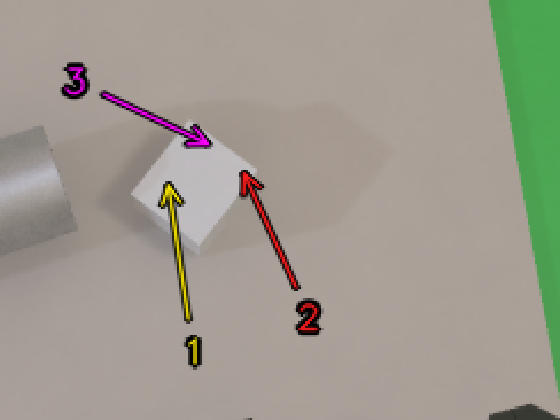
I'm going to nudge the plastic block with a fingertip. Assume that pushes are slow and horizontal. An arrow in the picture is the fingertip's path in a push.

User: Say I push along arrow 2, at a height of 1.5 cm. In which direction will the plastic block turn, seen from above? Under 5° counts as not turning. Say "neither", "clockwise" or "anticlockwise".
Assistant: anticlockwise
